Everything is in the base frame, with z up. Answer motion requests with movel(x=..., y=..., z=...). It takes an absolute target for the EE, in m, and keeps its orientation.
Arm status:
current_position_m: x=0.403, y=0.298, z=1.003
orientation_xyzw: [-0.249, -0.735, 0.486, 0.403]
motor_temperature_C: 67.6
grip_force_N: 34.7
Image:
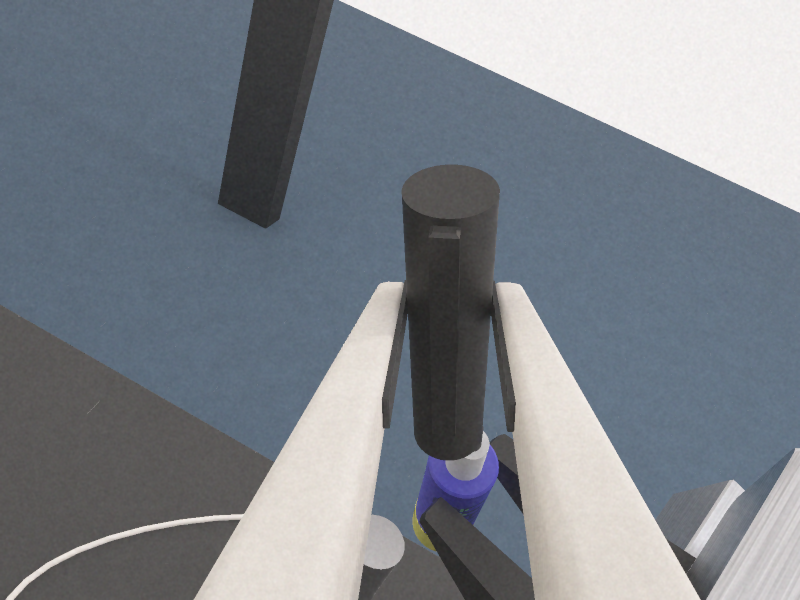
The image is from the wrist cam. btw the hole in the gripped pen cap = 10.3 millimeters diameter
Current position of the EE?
x=0.403, y=0.298, z=1.003
